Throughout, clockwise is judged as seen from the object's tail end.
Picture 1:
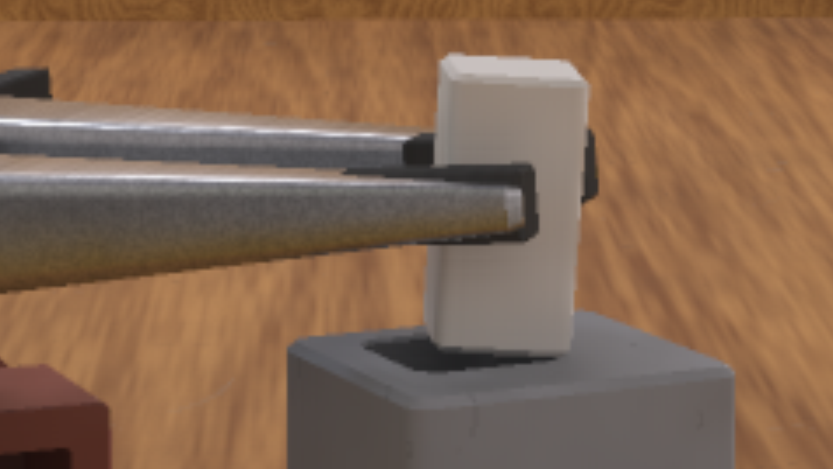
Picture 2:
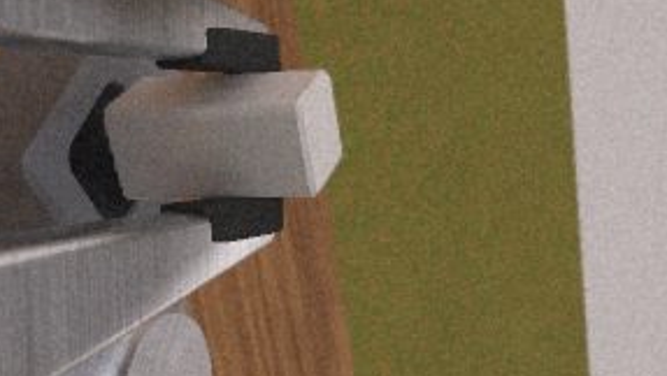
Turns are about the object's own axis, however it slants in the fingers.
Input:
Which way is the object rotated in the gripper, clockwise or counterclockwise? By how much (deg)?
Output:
Counterclockwise, 23°
